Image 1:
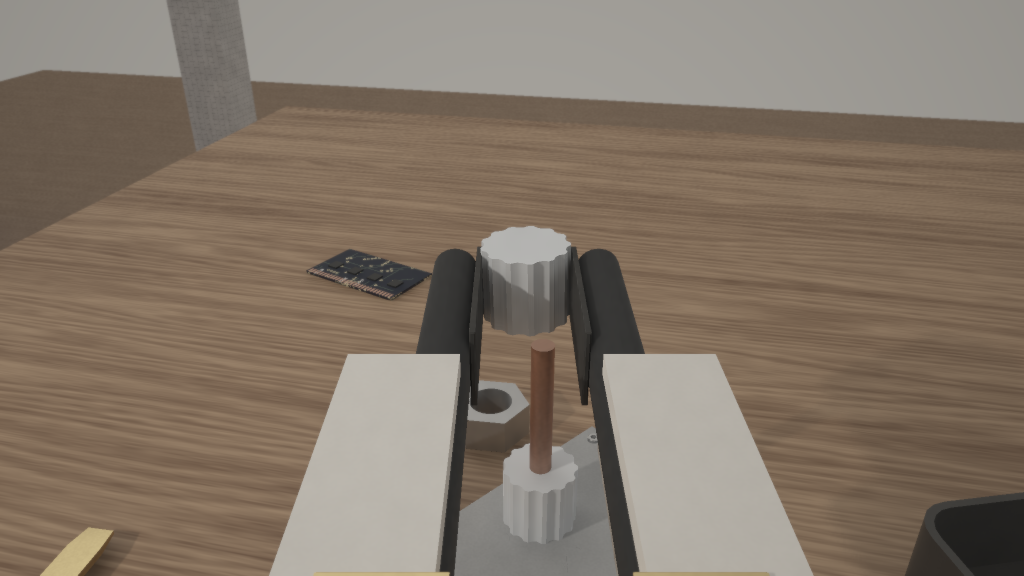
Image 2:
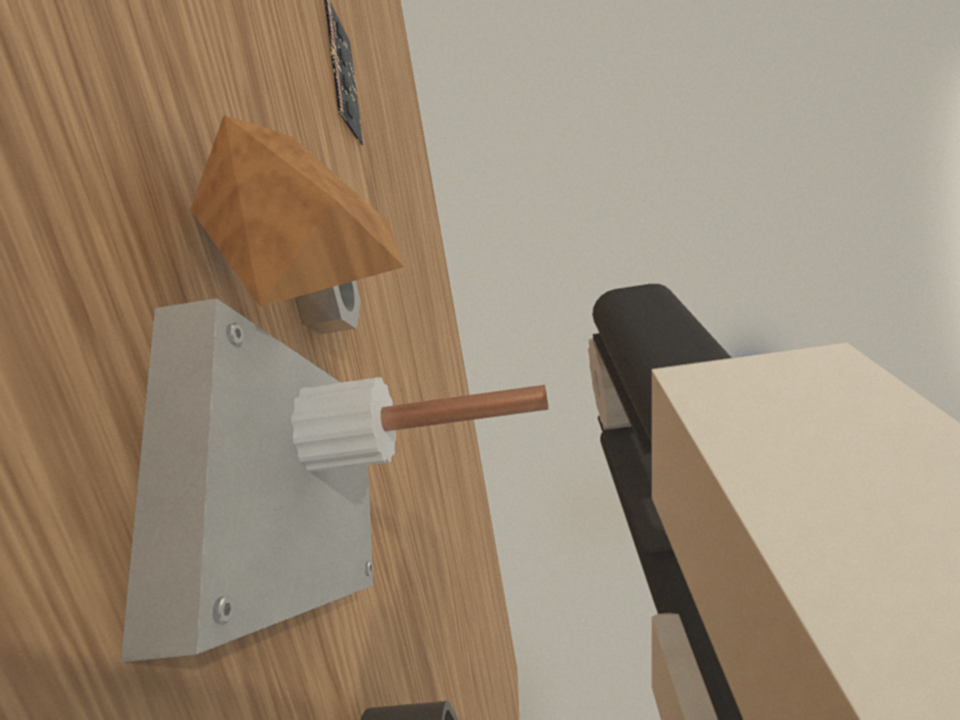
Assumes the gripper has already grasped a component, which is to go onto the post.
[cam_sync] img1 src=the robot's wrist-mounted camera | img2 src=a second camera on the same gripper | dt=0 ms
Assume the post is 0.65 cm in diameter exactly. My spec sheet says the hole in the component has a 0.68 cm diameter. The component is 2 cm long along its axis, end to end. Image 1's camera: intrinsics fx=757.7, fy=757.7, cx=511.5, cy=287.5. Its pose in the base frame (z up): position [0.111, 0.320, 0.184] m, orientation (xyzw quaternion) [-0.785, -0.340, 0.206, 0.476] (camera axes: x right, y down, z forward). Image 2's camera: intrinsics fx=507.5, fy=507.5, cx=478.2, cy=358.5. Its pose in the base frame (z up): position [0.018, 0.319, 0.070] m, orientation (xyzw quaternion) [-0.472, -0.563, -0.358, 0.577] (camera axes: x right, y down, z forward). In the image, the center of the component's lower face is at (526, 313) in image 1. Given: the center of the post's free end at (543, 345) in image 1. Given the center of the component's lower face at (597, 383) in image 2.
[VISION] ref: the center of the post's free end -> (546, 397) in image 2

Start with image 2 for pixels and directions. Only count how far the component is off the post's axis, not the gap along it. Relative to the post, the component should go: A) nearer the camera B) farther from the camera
B
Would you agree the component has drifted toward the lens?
Yes
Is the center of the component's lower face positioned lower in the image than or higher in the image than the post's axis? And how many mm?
2 mm higher
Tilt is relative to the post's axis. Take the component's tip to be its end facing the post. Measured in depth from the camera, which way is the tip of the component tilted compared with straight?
Away from the camera
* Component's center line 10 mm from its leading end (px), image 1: (526, 279)
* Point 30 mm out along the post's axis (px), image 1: (545, 244)
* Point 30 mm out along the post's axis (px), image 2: (667, 380)
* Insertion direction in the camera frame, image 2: [-0.99, 0.14, 0.08]
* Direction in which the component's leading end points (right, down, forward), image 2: [-0.98, 0.16, 0.10]
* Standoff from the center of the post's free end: 12 mm
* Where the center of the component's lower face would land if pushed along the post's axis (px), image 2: (546, 390)
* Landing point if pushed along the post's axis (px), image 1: (526, 353)
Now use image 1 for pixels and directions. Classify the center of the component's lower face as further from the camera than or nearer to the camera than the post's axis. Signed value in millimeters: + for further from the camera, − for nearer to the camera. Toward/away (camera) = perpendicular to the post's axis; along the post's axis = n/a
-4
